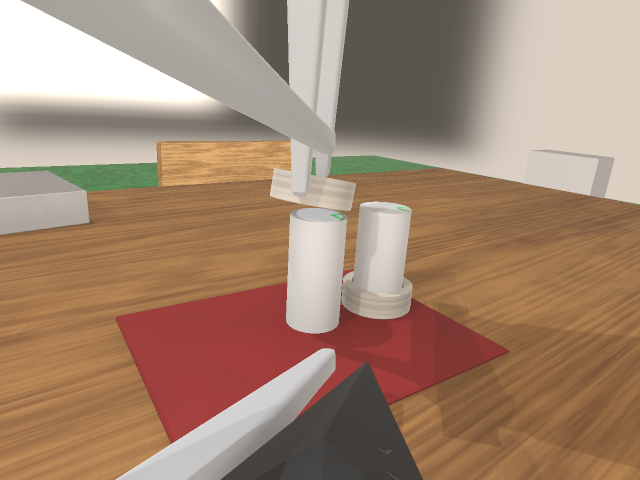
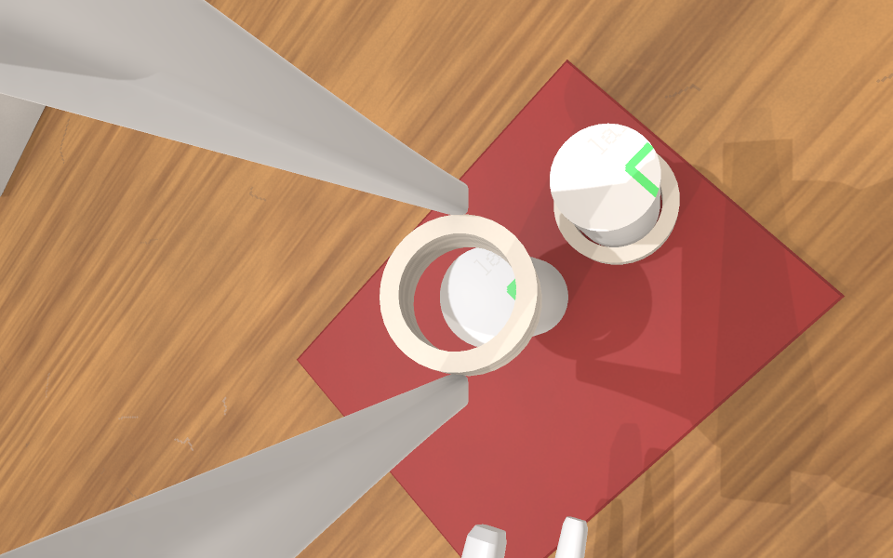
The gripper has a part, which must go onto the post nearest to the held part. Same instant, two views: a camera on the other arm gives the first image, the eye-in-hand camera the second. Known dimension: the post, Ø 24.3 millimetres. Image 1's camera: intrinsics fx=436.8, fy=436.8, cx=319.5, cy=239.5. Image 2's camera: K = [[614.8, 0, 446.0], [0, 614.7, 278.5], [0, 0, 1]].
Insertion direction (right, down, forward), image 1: [-0.06, 0.95, 0.30]
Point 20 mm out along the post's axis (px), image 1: (321, 167)
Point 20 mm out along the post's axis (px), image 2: (462, 297)
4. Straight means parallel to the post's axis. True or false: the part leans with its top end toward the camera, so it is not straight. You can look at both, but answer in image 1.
False
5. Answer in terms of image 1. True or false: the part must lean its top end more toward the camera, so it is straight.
True
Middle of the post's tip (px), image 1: (318, 214)
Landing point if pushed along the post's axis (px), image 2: (472, 300)
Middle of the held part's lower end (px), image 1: (310, 203)
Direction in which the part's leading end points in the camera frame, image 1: [-0.18, 0.97, 0.14]
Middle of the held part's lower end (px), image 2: (467, 300)
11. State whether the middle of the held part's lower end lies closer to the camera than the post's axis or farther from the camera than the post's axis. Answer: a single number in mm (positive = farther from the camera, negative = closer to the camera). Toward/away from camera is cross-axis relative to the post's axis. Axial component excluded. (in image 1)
0
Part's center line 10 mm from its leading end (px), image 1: (314, 179)
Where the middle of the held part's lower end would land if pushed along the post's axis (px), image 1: (309, 214)
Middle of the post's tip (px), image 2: (487, 297)
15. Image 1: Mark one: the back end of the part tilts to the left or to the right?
right
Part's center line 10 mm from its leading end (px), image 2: (457, 292)
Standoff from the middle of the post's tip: 5 mm
